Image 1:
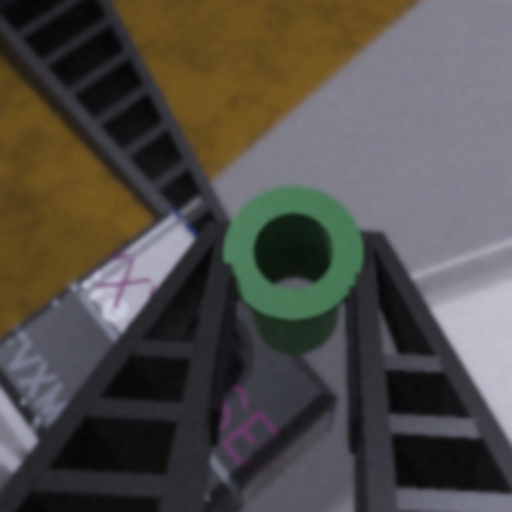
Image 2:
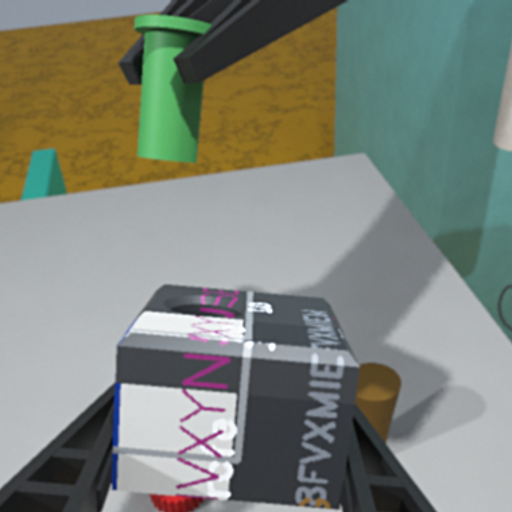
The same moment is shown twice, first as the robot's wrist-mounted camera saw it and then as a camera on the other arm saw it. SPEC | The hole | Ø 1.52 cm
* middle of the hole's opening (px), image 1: (200, 356)
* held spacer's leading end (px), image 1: (295, 311)
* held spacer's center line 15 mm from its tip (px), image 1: (294, 279)
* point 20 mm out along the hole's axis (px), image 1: (191, 322)
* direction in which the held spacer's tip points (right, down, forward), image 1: [0.00, 0.47, 0.88]
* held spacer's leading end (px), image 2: (167, 159)
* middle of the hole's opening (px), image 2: (206, 306)
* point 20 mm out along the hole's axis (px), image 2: (213, 209)
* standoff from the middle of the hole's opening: 29 mm
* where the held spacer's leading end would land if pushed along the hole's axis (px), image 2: (160, 290)
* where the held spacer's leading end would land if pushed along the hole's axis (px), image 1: (293, 361)
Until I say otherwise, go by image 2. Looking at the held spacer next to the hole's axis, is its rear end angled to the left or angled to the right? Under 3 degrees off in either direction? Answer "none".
none
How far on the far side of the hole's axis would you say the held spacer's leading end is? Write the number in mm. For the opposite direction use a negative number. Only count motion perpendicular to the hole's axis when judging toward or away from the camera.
12
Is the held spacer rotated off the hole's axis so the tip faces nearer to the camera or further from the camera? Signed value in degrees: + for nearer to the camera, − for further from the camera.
-0.3
